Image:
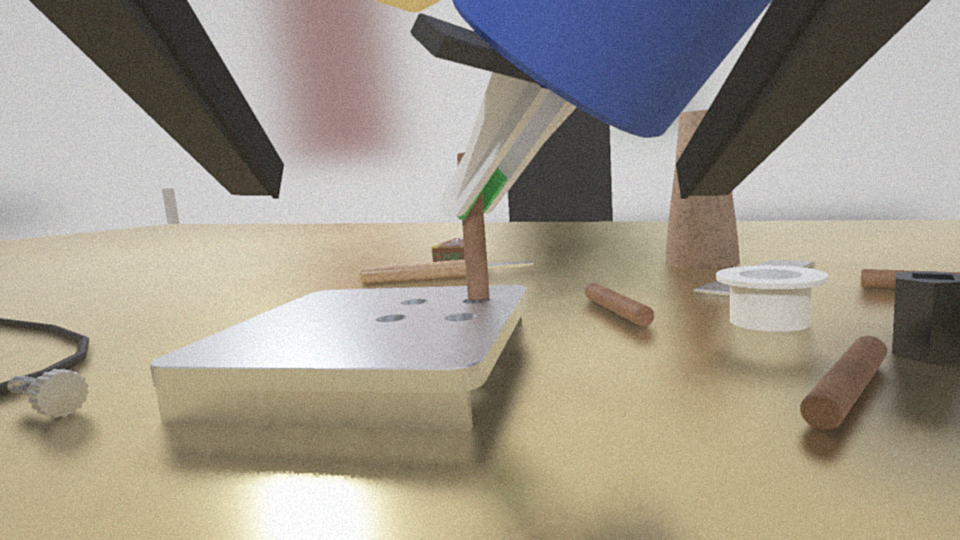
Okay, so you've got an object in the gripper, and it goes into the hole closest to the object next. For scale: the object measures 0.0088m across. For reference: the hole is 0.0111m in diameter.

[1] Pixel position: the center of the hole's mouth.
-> [476, 300]
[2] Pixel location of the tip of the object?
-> [478, 298]
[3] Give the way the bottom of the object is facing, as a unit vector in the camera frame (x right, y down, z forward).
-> [0.07, 0.98, 0.16]
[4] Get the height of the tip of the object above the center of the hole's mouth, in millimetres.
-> 0.1 mm
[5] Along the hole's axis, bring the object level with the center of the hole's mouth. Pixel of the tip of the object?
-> [478, 298]
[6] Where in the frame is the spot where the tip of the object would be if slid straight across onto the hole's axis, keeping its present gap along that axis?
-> [476, 300]
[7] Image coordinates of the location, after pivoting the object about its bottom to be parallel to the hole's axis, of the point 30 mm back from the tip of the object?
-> [473, 222]
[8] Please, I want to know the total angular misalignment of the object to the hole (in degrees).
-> 0°
